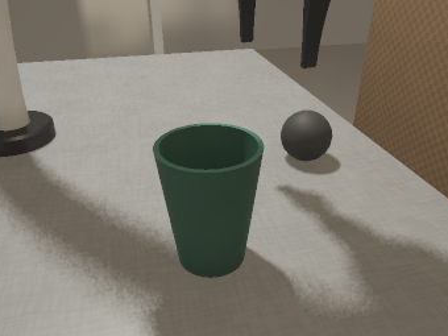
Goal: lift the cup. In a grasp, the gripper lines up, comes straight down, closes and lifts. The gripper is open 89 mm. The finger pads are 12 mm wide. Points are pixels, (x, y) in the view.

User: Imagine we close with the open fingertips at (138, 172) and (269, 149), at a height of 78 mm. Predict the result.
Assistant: It's held firmly, and lifts cleanly.
